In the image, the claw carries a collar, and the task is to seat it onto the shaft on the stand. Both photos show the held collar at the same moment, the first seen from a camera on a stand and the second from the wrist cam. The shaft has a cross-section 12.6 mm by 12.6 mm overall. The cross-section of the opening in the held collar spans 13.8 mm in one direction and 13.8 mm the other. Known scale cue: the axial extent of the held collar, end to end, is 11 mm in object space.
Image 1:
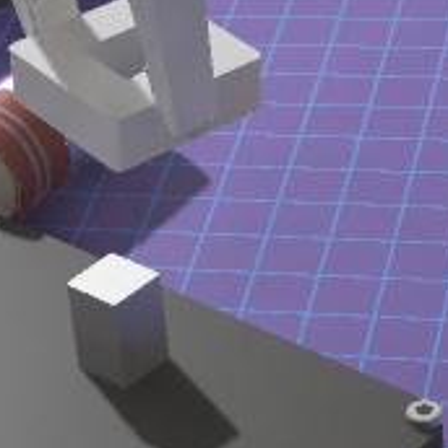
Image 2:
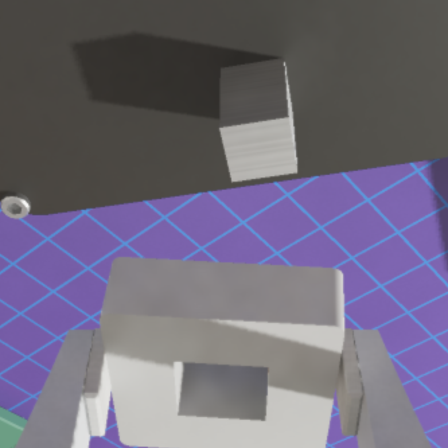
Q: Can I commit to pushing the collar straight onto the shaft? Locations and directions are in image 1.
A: Not yet. Tilt the collar's back end 2.9° left and 2.8° farther from the camera, pivoting on its leading end. Roll it 10.7° counterclockwise, as seen from its back end. Move the collar 8.7 mm left and 1.5 mm farther from the camera. Then slide it straight on.

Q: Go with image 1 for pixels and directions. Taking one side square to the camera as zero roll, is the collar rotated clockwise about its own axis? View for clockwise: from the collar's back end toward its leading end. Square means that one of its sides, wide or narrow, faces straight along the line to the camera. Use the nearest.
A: no
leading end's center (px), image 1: (137, 102)
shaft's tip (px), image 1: (113, 278)
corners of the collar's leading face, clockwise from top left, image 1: (10, 97), (155, 35), (265, 107), (117, 175)
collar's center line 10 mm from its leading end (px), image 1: (134, 56)
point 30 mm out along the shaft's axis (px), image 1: (95, 145)
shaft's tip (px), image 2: (259, 150)
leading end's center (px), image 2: (226, 335)
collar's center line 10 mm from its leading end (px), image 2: (221, 386)
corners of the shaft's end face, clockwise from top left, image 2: (219, 128), (289, 117), (297, 172), (232, 182)
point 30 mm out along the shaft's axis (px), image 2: (263, 265)
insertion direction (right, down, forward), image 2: [0.01, -0.74, 0.67]
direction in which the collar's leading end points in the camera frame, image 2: [0.07, -0.75, 0.66]
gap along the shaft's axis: 39.0 mm
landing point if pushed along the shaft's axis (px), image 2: (227, 178)
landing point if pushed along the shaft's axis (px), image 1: (158, 277)

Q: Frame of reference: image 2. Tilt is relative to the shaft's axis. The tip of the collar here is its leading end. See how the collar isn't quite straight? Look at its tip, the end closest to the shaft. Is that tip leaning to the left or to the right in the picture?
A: Right

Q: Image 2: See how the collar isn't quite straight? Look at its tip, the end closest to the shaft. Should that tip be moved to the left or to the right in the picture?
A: Left
